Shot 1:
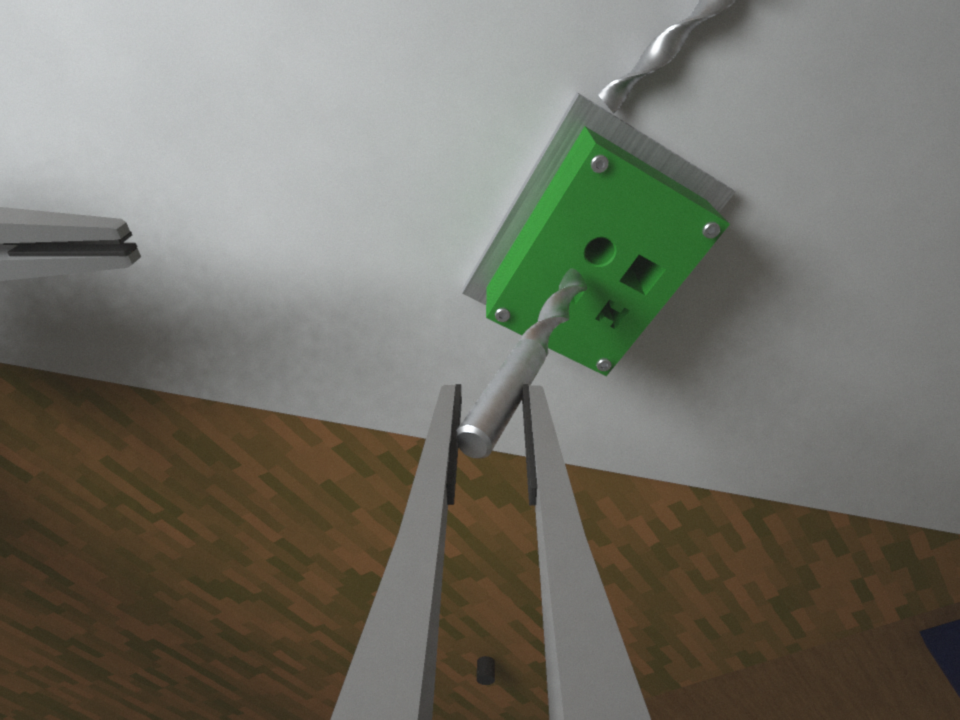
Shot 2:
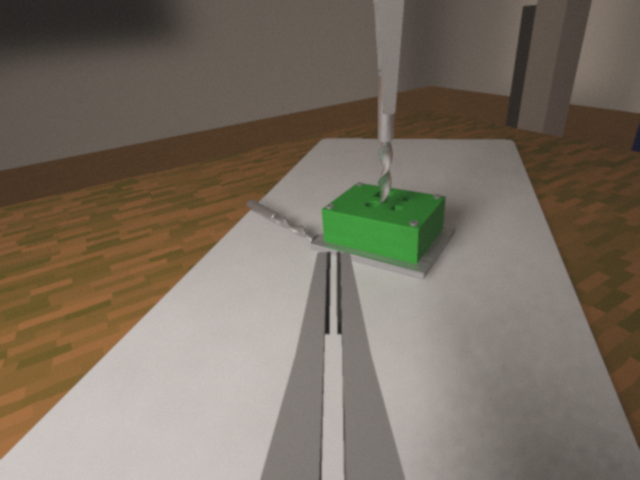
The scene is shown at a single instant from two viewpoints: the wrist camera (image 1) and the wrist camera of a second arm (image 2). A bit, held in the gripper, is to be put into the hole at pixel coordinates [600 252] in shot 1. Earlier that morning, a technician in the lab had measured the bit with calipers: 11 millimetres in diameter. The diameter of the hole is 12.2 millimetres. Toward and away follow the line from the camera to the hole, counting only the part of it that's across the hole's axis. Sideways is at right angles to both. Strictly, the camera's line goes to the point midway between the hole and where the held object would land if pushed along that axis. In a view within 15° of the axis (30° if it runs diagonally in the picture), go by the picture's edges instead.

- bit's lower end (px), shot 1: (577, 279)
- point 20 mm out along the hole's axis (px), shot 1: (607, 272)
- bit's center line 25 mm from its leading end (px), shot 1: (561, 304)
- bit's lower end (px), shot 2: (384, 200)
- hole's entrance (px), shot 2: (372, 204)
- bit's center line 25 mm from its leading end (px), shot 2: (384, 178)
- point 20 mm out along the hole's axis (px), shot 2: (372, 182)
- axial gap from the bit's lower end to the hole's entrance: 6.8 mm
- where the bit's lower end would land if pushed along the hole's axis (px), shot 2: (384, 208)
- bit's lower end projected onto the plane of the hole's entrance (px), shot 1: (575, 272)
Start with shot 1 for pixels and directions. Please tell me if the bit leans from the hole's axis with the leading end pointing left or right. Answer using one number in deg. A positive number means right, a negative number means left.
19
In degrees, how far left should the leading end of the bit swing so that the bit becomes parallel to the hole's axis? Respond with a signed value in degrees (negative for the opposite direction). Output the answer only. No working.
19
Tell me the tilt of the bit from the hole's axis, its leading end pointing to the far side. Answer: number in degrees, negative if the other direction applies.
9
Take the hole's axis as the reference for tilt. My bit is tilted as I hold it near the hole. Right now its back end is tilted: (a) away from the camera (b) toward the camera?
b
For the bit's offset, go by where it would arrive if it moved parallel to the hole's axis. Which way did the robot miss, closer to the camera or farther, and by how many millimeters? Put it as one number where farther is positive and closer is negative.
+5.1 mm
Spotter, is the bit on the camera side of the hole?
No
